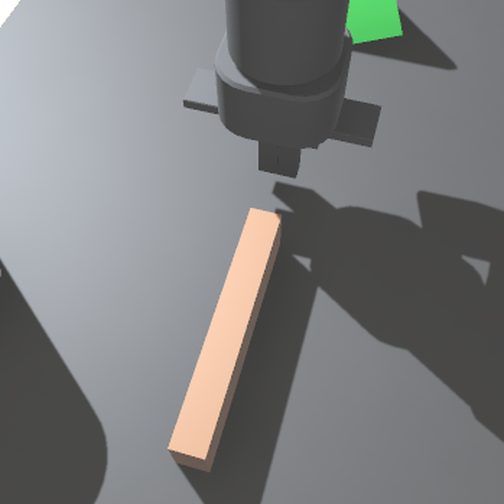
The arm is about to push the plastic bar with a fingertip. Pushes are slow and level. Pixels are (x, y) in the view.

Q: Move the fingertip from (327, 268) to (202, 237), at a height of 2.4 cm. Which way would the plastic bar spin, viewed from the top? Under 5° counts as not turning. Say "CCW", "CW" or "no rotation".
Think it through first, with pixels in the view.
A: In the view, it goes mostly left.
The center of mass is at (231, 332). Projected to the push's height, it's at (230, 324).
The push's line passes above the center of mass.
Pushing left, above the center of mass, turns it counterclockwise.
Answer: CCW
